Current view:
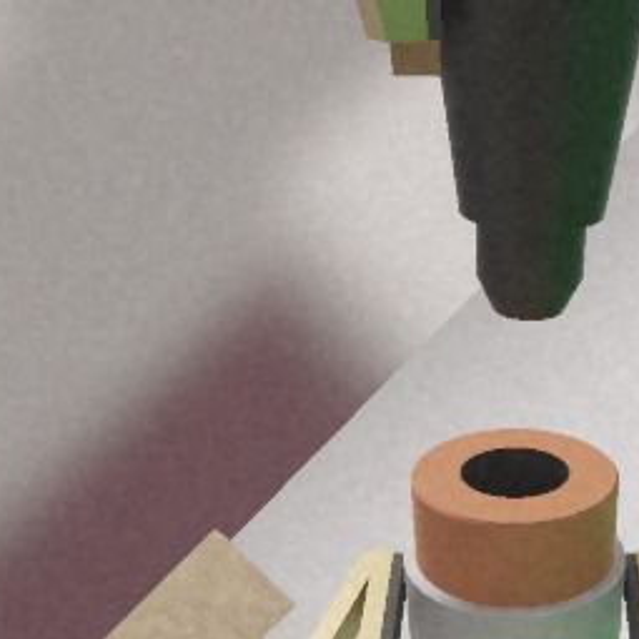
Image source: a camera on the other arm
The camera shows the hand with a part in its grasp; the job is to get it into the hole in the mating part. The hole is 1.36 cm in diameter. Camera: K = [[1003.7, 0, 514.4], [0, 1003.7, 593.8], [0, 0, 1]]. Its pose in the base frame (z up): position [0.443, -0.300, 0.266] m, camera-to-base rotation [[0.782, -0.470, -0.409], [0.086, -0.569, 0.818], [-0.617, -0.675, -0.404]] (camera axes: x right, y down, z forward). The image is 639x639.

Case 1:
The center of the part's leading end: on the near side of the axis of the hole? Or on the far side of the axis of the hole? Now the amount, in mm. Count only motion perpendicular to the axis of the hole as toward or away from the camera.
1 mm to the far side
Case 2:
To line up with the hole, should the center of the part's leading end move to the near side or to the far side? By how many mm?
1 mm to the near side
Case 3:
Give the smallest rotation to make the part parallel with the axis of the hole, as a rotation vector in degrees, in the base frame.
[-1, -2, 1]
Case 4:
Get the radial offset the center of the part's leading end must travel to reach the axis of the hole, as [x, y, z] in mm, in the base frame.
[-1.1, -0.9, 0.9]
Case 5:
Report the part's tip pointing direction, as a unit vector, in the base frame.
[-0.64, 0.01, -0.77]
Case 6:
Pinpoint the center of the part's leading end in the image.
[528, 308]
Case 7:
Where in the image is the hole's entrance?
[514, 471]
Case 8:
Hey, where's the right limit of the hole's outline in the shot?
[570, 471]
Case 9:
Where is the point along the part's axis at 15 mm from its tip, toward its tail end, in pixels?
[533, 166]
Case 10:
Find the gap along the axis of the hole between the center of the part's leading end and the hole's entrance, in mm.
20
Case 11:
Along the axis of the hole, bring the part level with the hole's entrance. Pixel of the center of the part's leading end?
[527, 468]
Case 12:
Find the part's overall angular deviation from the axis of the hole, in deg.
2
